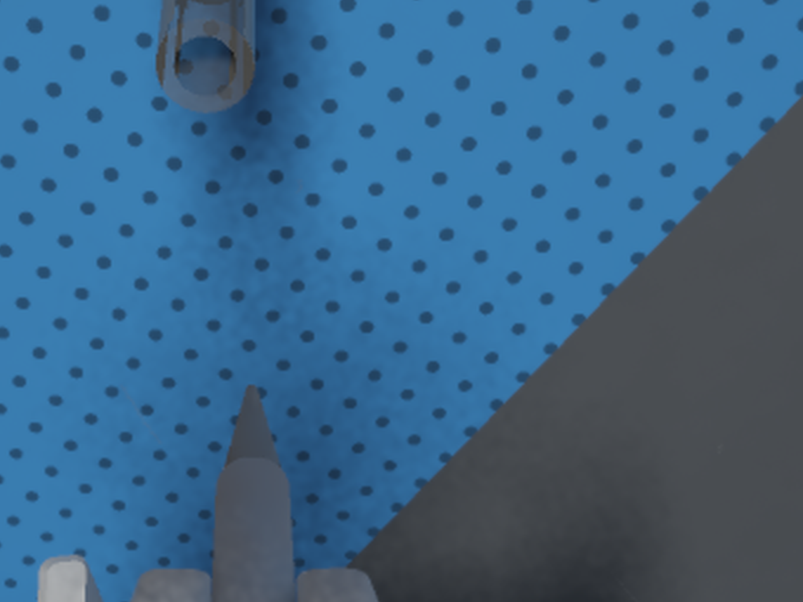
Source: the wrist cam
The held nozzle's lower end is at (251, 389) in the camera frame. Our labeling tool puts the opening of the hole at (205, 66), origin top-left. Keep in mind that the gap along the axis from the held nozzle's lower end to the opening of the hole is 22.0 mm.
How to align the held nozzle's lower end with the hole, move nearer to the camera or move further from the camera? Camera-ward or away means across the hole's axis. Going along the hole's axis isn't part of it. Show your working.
Tip at (251, 389), hole at (205, 66)
Gap along the axis ≈ 22.0 mm
Pushed straight in, it lands at (251, 277)
Its miss has a component of 208.7 px further from the camera
Scale that way ≈ 8.26 px/mm
Offset = 208.7 / 8.26 = 25.3 mm
Final answer: Nearer

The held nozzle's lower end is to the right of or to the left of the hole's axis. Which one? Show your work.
Tip at (251, 389), hole at (205, 66)
Gap along the axis ≈ 22.0 mm
Pushed straight in, it lands at (251, 277)
Its miss has a component of 51.2 px to the right
Scale that way ≈ 9.11 px/mm
Offset = 51.2 / 9.11 = 5.6 mm
Final answer: Right

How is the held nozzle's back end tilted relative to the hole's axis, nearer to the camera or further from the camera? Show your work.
If it were straight, the held nozzle would be seen about 36° from end-on
It's seen about 22° from end-on
Its back end leans 36 - 22 = 14° nearer to the camera, so its tip points further from the camera
Final answer: Nearer

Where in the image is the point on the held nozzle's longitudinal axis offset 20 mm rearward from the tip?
(252, 471)

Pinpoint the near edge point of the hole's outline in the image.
(205, 36)

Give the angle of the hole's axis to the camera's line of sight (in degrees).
25

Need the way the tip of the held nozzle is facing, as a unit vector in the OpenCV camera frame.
[-0.02, -0.49, 0.87]
